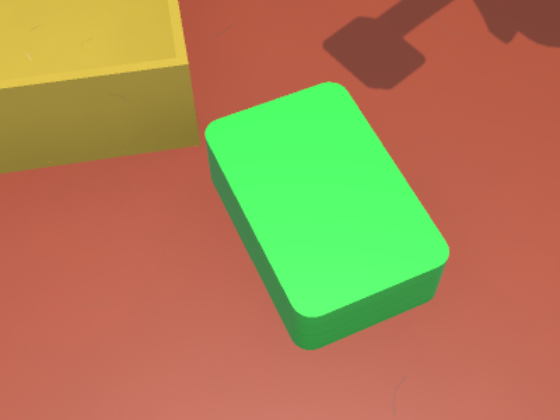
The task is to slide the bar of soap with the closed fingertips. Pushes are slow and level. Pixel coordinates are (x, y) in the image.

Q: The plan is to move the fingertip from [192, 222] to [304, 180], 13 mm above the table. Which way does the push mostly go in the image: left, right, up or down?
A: right

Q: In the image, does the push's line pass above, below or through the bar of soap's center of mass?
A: Above it

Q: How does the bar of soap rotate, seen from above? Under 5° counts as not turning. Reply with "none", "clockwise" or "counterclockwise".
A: clockwise
